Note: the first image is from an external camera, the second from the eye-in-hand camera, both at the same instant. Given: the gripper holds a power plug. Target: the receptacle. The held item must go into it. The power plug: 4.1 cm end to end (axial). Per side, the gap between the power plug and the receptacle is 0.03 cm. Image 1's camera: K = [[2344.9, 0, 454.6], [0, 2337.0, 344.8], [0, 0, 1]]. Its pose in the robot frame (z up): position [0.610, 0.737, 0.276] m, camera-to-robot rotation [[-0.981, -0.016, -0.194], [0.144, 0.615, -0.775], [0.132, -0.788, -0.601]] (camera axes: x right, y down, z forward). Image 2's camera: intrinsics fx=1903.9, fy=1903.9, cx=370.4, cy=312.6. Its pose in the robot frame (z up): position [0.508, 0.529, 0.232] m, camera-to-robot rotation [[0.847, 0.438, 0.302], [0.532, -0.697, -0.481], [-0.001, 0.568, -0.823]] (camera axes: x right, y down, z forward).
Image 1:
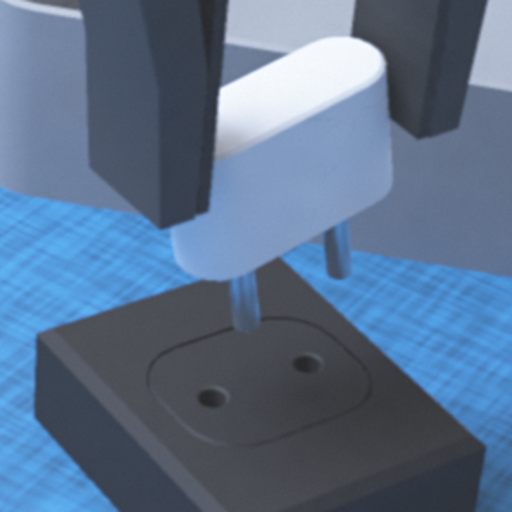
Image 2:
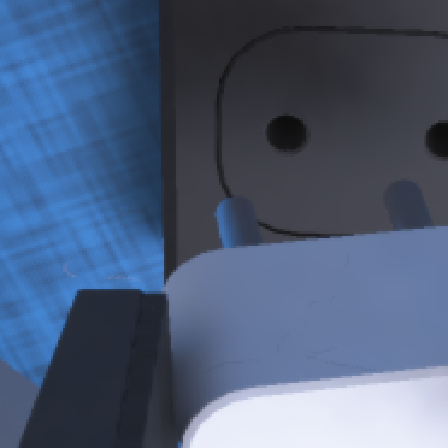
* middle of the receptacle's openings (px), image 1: [260, 379]
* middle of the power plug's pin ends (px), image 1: [293, 299]
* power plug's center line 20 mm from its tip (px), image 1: [283, 204]
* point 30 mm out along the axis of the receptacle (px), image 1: [275, 232]
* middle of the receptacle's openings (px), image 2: [365, 137]
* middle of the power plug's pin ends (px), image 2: [318, 201]
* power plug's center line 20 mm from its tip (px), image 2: [349, 305]
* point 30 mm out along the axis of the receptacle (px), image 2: [365, 277]
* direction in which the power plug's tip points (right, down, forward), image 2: [-0.18, -0.59, 0.79]
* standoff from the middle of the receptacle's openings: 14.7 mm
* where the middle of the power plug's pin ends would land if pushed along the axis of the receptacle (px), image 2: [321, 137]
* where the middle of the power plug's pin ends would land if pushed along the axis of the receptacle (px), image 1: [285, 369]
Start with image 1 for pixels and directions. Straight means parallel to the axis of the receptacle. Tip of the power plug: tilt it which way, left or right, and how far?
9° to the left
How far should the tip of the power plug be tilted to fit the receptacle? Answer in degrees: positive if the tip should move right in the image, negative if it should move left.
-9°
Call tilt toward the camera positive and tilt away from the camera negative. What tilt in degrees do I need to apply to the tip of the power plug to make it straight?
+5°
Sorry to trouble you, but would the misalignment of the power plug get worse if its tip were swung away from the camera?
Yes
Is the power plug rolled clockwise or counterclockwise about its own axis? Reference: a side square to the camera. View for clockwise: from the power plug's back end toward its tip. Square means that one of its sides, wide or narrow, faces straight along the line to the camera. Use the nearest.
counterclockwise
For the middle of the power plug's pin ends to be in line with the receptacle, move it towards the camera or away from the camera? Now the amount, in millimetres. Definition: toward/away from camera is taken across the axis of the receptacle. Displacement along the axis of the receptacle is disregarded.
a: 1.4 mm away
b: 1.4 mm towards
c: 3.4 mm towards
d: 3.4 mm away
c
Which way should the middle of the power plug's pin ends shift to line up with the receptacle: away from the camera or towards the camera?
towards
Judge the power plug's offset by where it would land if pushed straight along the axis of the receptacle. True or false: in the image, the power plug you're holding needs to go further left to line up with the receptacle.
True
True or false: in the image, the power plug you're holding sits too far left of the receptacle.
False
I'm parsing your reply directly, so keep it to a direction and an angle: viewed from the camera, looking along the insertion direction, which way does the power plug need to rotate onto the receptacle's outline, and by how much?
clockwise 3°
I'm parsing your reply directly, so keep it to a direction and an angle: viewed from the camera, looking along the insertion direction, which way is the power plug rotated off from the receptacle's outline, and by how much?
counterclockwise 3°
